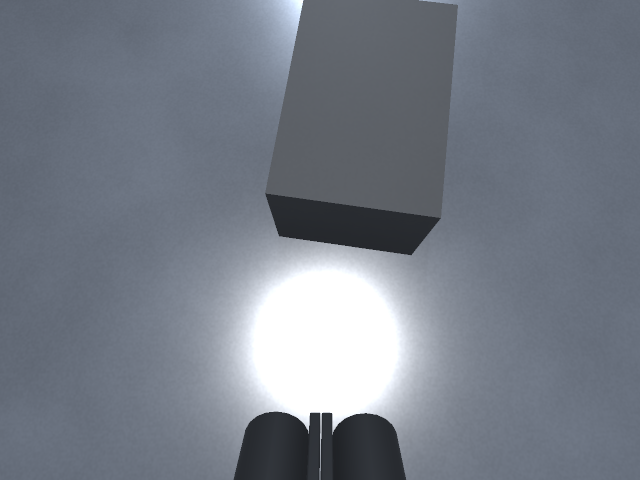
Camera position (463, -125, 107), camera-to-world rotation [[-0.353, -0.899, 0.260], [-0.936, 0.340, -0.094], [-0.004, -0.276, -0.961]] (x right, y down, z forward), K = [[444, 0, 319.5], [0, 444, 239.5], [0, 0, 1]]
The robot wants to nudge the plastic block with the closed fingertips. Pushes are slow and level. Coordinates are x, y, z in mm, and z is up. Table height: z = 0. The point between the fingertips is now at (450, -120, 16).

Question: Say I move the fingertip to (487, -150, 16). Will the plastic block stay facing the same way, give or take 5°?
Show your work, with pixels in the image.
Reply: The push goes from (320, 443) to (391, 212).
In the image, it goes mostly up.
The center of mass is at (361, 129). Projected to the push's height, it's at (362, 125).
The push's line passes right of the center of mass.
Pushing up, right of the center of mass, turns it counterclockwise.
Answer: No
